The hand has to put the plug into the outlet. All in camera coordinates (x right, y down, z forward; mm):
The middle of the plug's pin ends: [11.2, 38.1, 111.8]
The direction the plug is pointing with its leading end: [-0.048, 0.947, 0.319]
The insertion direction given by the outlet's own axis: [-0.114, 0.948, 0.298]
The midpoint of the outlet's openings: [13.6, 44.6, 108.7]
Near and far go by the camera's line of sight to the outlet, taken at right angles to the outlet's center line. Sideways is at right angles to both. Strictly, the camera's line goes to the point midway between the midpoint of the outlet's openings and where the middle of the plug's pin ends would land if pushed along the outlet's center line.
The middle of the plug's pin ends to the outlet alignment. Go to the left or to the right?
right

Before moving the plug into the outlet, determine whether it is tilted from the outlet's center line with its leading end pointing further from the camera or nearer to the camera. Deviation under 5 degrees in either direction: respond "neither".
neither

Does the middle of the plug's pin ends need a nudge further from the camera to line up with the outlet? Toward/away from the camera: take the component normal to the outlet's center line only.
no
